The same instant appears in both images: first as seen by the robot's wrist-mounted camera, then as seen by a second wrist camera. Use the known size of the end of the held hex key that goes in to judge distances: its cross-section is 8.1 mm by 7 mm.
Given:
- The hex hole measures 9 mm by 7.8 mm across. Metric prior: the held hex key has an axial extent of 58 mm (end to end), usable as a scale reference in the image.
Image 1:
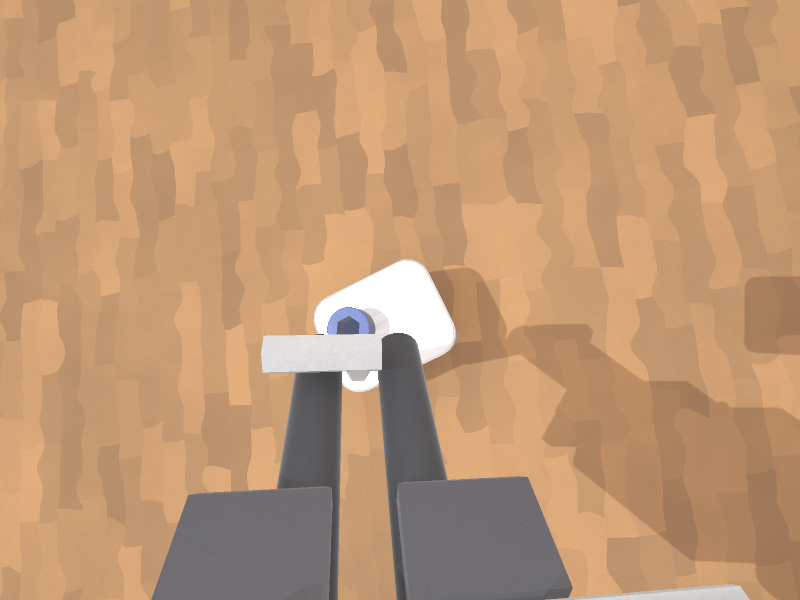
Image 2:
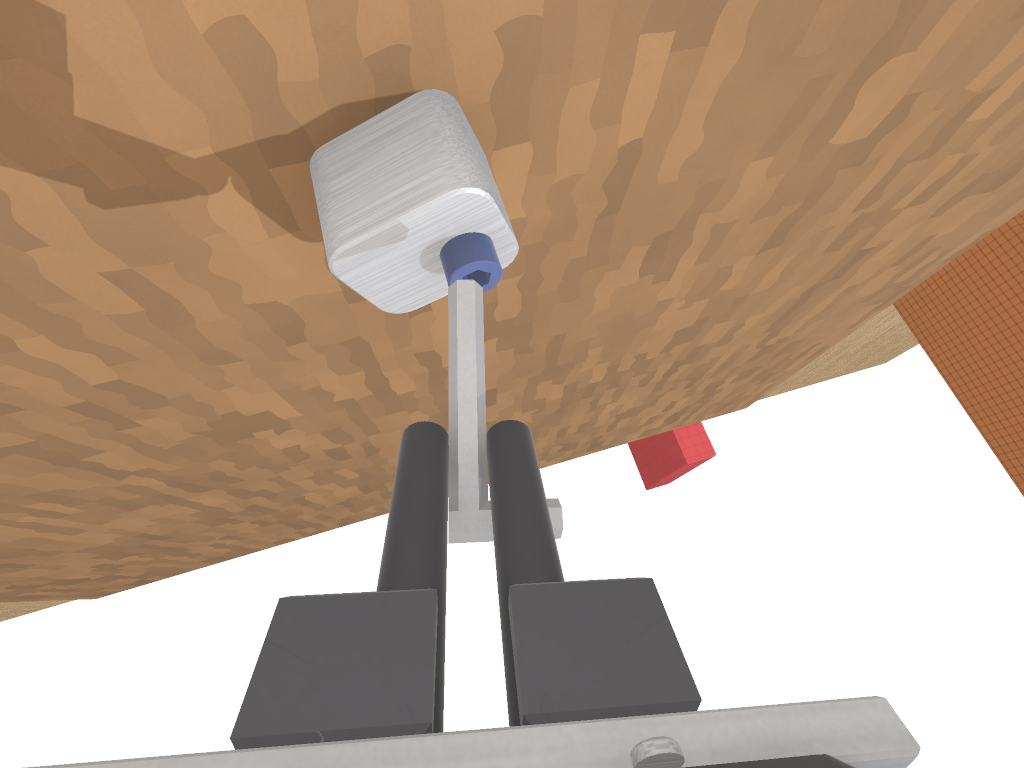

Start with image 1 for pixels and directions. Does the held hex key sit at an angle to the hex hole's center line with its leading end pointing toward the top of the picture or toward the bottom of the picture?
down
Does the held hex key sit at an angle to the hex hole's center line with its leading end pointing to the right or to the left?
left
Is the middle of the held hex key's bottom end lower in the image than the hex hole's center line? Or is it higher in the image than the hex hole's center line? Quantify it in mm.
13.4 mm lower
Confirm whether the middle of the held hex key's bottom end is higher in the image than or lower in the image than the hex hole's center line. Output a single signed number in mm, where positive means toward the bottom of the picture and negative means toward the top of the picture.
13.4
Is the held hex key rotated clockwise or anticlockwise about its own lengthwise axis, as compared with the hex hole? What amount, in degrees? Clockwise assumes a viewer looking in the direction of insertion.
24° clockwise
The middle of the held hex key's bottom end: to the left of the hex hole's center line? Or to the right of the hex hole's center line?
right
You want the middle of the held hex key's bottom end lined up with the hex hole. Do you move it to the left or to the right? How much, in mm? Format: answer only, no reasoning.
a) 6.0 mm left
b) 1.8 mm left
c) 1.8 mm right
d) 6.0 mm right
a
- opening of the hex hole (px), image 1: (348, 328)
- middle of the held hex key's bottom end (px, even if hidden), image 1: (357, 369)
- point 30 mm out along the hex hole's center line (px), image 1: (321, 324)
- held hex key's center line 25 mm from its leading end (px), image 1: (358, 363)
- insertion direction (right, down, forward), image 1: [0.14, 0.10, 0.99]
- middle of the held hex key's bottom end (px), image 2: (465, 285)
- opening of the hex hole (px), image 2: (476, 280)
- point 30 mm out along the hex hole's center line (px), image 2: (507, 378)
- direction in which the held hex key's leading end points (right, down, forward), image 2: [-0.04, -0.96, 0.29]
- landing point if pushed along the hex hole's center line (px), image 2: (455, 251)
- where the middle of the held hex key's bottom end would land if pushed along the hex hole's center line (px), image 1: (364, 368)
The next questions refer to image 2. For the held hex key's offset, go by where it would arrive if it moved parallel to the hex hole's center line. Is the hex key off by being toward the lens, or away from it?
Toward the lens, 14.4 mm.
